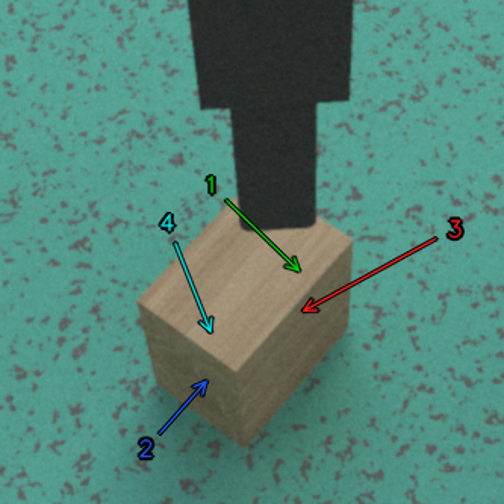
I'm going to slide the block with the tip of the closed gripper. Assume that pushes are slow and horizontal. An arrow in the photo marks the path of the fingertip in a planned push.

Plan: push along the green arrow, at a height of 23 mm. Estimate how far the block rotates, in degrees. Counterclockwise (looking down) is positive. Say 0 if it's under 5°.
-33
